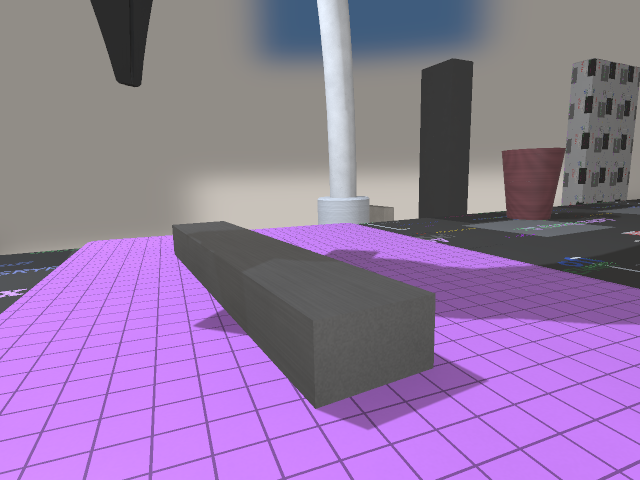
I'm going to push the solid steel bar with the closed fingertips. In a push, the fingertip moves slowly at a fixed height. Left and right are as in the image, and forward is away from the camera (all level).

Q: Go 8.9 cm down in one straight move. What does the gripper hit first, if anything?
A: Nothing
